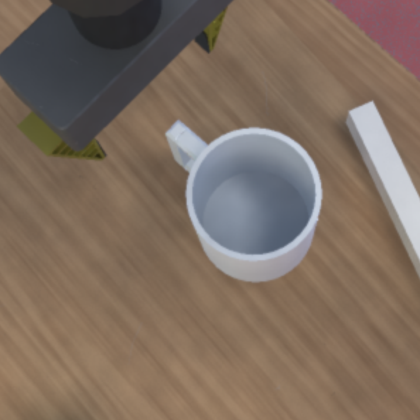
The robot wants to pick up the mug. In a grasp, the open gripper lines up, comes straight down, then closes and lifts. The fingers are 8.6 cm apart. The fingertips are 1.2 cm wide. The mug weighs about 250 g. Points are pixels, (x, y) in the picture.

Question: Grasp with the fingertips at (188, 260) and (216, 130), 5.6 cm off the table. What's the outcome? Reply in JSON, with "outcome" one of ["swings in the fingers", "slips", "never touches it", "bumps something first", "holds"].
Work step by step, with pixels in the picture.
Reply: Way in: clear.
The fingers overlap it by 4.7 cm from their tips.
Width at the pads: 5.7 cm
Once gripped, the pads press on it head-on.
Weight: about 250 g
Center of mass: (248, 205), 3.0 cm horizontally from the middle of where it's gripped
The pads can hold that.
Answer: {"outcome": "holds"}
